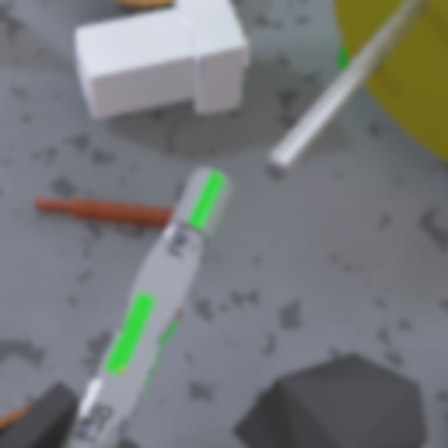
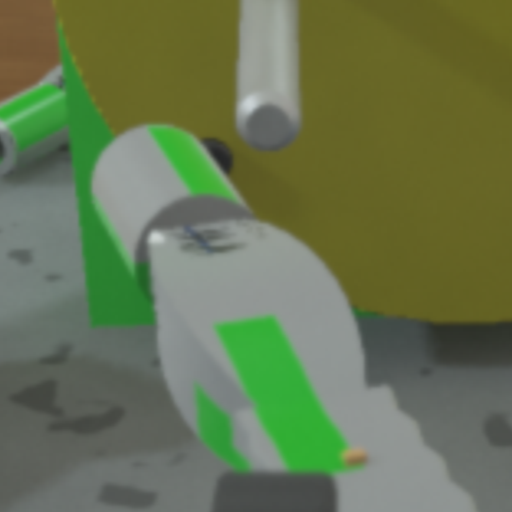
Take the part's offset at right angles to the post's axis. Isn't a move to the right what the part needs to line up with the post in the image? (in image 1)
Yes
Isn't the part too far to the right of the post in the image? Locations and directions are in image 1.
No
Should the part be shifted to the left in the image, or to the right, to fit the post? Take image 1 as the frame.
It should be shifted to the right.
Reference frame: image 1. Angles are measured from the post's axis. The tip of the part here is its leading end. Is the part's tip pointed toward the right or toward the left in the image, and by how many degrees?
Toward the left, 14.2°
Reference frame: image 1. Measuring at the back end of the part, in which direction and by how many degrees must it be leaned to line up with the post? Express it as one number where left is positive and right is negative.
+14.2°
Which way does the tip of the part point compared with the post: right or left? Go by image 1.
Left
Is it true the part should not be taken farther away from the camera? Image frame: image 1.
Yes
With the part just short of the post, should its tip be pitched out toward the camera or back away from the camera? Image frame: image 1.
Out toward the camera
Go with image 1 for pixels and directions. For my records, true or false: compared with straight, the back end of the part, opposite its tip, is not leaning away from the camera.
True
